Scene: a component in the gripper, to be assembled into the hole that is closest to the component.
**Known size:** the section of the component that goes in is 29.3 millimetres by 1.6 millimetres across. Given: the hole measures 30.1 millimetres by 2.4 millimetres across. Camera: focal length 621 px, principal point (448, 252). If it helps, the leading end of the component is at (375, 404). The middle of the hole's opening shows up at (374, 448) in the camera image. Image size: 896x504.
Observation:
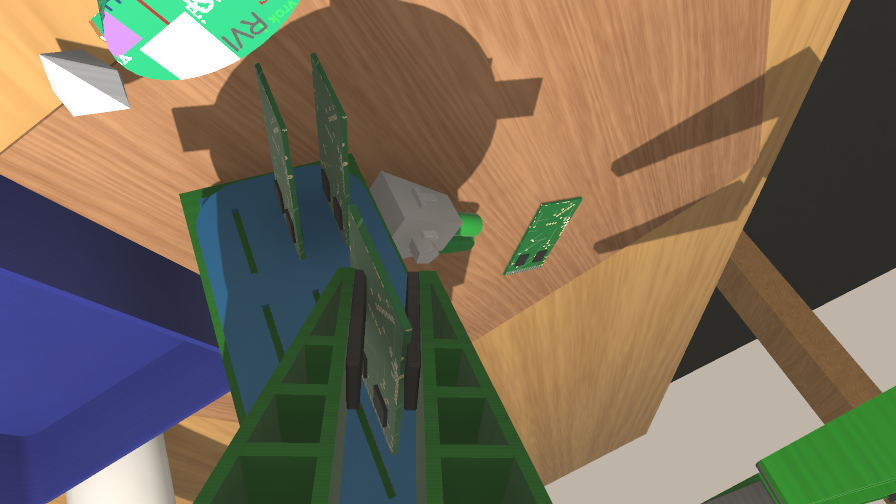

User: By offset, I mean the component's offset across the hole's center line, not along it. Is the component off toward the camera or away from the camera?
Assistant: away from the camera

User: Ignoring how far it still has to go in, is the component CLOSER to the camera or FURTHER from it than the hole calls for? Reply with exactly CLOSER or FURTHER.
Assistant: FURTHER

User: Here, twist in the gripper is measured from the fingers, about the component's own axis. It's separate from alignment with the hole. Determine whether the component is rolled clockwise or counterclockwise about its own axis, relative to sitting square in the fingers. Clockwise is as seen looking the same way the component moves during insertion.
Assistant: counterclockwise

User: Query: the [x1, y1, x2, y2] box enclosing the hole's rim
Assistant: [353, 401, 396, 499]

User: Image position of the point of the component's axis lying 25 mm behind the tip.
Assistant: (376, 363)

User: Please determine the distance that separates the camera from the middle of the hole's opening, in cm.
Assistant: 19.3 cm

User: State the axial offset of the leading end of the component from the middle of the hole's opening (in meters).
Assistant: 0.0218

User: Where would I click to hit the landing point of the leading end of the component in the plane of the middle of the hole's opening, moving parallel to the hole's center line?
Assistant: (374, 432)

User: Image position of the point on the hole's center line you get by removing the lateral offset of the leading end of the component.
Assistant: (374, 421)

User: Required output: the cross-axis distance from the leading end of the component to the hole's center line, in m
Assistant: 0.0049
